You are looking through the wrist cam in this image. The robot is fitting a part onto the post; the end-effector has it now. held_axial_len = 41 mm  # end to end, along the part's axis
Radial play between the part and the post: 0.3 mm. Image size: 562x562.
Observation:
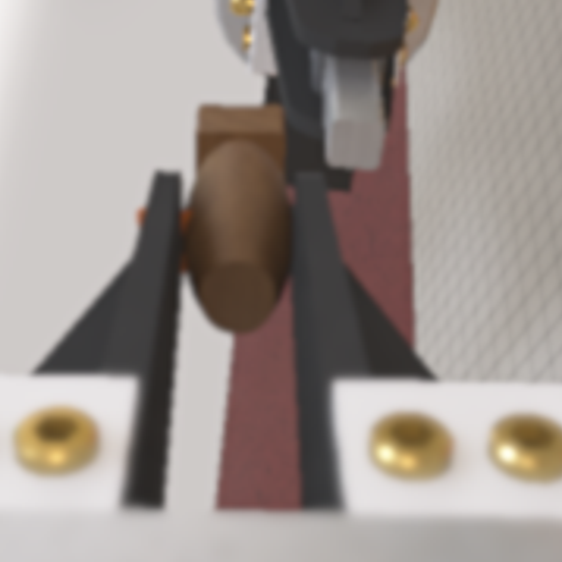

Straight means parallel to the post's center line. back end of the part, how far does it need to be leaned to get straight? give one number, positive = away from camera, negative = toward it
+4°
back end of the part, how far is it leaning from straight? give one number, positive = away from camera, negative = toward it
-4°
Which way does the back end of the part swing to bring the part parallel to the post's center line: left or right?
Left
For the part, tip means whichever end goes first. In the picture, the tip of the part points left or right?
left
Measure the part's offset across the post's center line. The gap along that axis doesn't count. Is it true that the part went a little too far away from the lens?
No
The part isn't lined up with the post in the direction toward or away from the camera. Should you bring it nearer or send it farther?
Farther
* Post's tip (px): x=355, y=144
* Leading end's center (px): x=239, y=143
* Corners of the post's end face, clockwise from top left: x=332, y=118, x=386, y=123, x=378, y=170, x=326, y=165
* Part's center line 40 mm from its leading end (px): x=237, y=292
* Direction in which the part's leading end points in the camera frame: [-0.01, -0.50, 0.86]
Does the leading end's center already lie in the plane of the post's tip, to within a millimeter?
No
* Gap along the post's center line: 0.0061 m
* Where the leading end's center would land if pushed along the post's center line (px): x=241, y=123
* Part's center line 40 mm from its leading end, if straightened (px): x=223, y=311
